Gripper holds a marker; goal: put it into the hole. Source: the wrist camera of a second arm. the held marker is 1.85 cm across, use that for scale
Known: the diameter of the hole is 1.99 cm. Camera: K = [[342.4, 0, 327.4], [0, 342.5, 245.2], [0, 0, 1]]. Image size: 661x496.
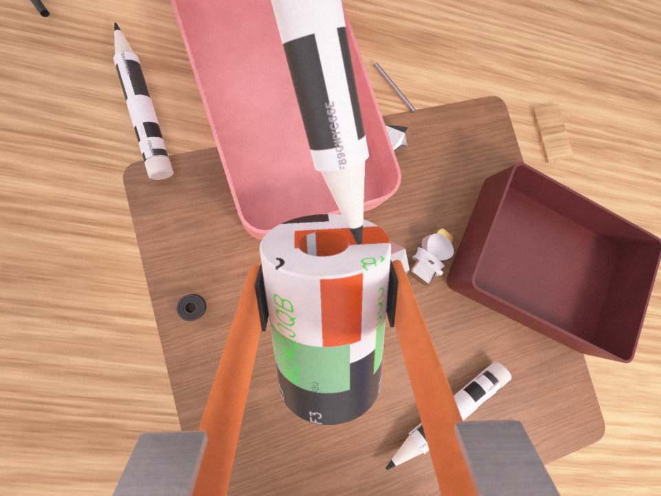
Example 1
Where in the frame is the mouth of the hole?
[323, 243]

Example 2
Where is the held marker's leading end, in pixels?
[359, 243]

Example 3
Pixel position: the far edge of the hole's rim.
[324, 231]

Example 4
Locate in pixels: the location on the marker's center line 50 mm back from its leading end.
[329, 104]

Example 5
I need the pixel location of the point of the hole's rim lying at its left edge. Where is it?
[297, 243]

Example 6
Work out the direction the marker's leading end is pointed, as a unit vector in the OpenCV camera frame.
[0.23, 0.85, 0.46]

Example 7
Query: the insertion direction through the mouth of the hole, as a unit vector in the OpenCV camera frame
[0.02, 0.87, 0.49]

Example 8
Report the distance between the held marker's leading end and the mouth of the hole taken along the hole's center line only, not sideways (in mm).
1.2 mm

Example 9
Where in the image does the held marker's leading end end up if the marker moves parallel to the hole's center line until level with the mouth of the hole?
[359, 246]

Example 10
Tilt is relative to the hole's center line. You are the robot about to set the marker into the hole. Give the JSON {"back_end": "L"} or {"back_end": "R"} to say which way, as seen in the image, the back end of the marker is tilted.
{"back_end": "L"}

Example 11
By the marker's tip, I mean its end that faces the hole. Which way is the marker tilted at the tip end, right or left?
Right

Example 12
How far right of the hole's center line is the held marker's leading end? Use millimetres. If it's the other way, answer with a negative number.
+13.8

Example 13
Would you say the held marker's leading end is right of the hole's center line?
Yes

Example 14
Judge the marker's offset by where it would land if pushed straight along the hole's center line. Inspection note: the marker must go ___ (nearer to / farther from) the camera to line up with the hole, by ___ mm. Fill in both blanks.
Farther from, 2.5 mm

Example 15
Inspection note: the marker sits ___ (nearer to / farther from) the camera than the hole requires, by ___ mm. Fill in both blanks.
Nearer to, 2.5 mm
